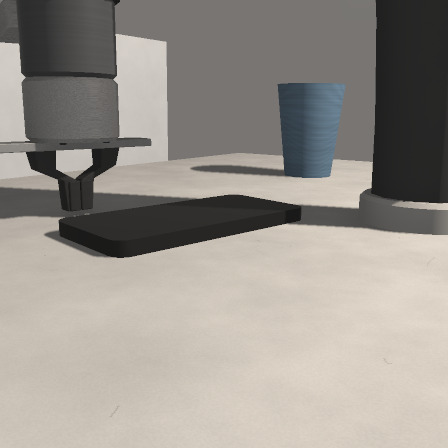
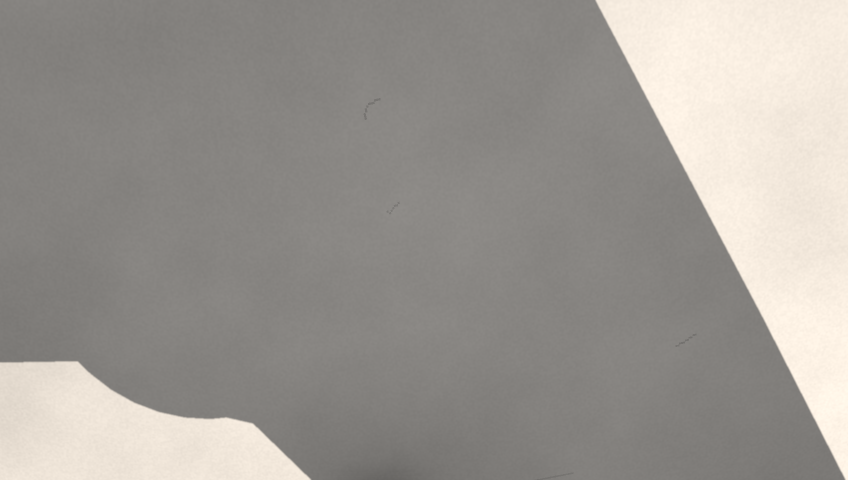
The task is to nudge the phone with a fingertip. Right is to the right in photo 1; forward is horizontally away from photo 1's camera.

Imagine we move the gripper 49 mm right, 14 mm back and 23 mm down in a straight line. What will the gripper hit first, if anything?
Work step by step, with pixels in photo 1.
Path of the gripper's tip: (77, 208) to (140, 242)
Height above the table: 5 mm to -18 mm
After 13 mm, a finger hits the table at (78, 216).
Answer: The table
